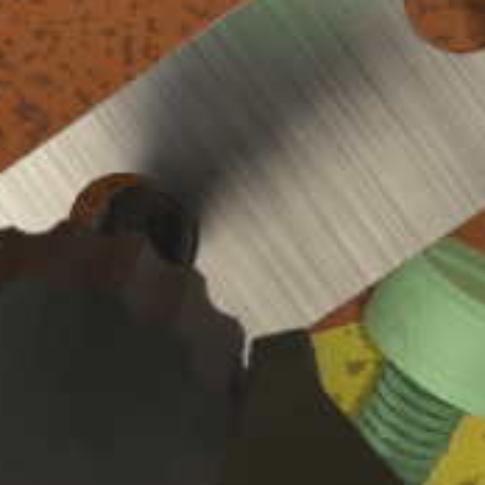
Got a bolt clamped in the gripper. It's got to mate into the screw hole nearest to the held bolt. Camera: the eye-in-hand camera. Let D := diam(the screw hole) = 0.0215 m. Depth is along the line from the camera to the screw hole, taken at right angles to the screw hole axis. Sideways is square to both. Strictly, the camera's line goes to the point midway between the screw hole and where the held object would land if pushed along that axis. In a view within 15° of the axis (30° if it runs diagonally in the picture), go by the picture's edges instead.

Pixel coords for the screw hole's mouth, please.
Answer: (123, 228)
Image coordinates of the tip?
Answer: (148, 233)
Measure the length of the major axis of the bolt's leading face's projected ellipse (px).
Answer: 98 px
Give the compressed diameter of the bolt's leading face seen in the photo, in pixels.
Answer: 97 px
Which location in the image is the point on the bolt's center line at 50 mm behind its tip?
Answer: (96, 347)
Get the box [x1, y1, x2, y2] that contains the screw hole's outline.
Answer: [67, 172, 180, 284]
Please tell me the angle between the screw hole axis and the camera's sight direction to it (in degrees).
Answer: 23°
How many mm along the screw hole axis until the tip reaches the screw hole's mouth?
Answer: 2.6 mm
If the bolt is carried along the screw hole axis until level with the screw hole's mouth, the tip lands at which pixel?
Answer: (150, 228)
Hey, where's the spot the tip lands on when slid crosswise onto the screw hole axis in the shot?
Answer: (120, 233)
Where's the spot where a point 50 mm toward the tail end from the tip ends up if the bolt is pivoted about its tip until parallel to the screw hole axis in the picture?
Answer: (78, 360)
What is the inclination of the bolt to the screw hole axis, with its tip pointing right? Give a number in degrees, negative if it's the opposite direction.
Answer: -1
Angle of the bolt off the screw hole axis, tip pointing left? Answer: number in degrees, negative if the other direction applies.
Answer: 1
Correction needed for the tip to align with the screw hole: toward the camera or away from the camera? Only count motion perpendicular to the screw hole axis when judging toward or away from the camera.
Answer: away
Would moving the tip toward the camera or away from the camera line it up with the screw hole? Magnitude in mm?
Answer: away, 2.7 mm
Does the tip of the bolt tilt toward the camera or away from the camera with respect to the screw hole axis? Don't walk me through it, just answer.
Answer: away
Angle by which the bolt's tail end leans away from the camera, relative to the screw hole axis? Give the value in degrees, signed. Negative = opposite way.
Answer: -3
